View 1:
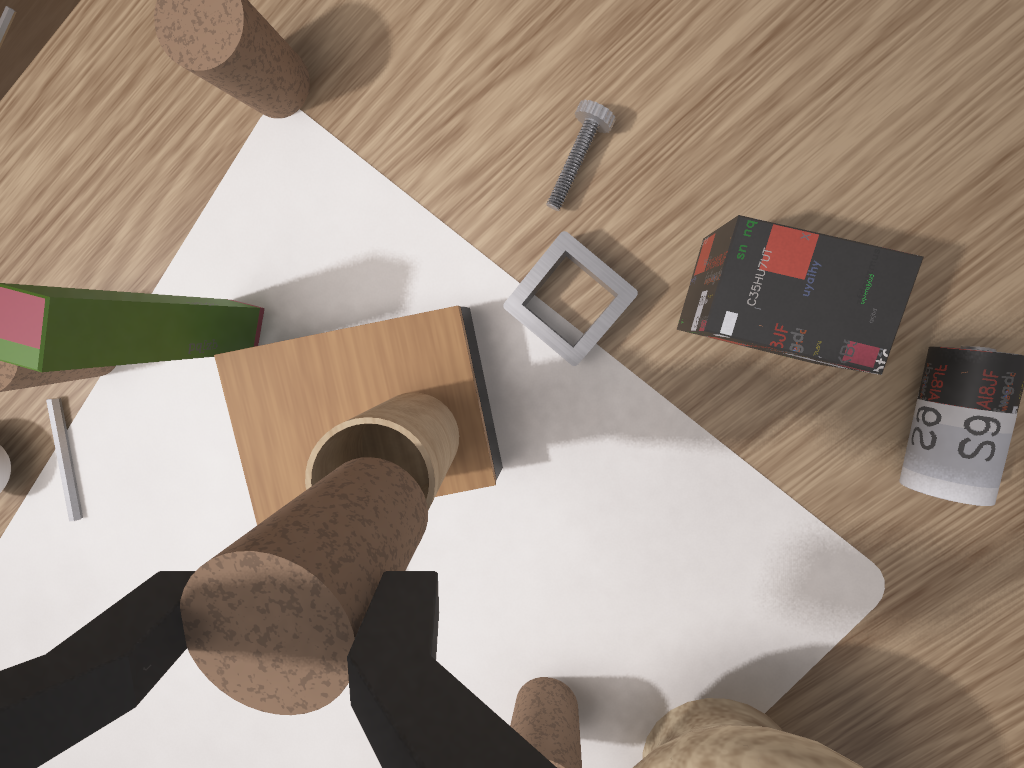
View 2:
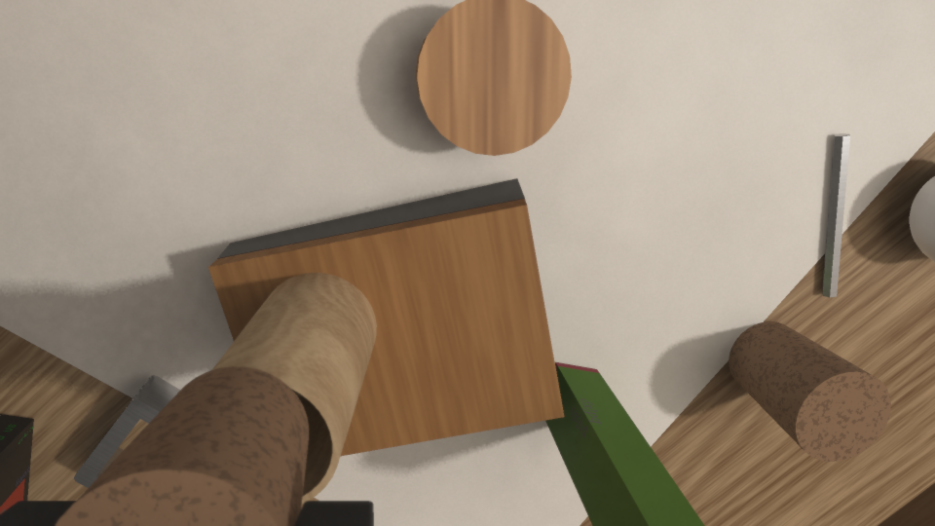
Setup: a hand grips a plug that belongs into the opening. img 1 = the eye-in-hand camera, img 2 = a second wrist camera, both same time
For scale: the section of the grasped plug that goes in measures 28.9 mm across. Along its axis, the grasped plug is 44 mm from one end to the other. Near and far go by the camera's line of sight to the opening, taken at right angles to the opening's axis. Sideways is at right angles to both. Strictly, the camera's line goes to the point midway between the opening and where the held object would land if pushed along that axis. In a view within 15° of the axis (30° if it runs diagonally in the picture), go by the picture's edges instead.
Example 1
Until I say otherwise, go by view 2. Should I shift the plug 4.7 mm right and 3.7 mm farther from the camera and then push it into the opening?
Not yet. Tilt the plug's tail end 3° left and 11° farther from the camera, pivoting on its tip. Then make that move, and guide it straight in.
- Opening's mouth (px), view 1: [370, 481]
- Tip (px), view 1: [374, 509]
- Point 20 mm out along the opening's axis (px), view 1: [343, 508]
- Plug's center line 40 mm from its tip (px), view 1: [279, 620]
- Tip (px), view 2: [237, 433]
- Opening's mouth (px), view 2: [258, 444]
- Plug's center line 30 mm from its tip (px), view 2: [196, 520]
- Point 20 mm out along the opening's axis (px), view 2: [224, 512]
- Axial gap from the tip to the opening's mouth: 4.5 mm
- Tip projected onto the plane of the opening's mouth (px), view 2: [244, 420]
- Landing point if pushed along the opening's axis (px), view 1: [379, 503]
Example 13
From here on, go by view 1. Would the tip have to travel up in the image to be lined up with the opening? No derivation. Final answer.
Yes
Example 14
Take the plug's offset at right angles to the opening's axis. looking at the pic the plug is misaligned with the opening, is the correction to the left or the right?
to the left
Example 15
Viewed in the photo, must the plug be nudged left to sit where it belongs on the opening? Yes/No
Yes
